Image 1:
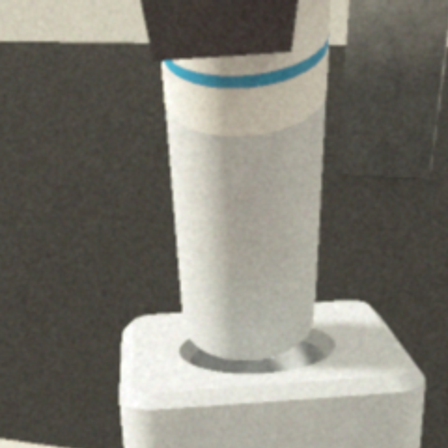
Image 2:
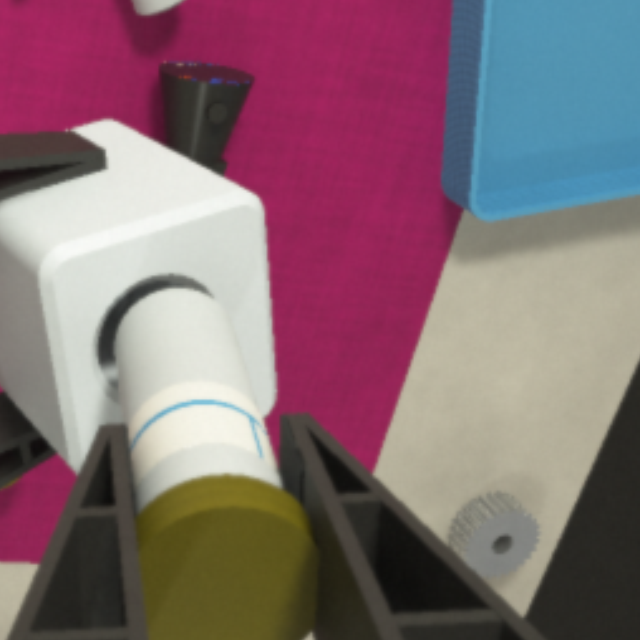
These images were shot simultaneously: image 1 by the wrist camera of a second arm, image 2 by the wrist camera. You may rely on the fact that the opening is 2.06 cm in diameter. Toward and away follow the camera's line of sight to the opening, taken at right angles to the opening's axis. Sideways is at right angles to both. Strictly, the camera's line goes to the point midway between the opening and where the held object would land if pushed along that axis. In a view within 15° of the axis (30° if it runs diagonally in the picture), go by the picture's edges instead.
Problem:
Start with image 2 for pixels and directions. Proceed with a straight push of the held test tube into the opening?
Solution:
Not yet. Tilt the held test tube's rear end 15° up in the image and 15° away from the camera, pivoting on its tip. Move the held test tube 1.8 mm down in the image. Then guide it straight in.
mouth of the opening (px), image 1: (256, 346)
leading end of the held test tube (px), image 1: (248, 322)
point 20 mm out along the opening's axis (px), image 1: (254, 211)
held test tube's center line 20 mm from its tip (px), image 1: (246, 205)
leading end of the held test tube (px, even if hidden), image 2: (174, 343)
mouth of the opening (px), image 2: (158, 344)
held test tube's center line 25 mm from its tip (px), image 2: (188, 412)
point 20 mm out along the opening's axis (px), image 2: (214, 390)
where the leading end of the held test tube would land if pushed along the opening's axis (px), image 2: (165, 335)
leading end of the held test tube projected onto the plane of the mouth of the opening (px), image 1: (248, 344)
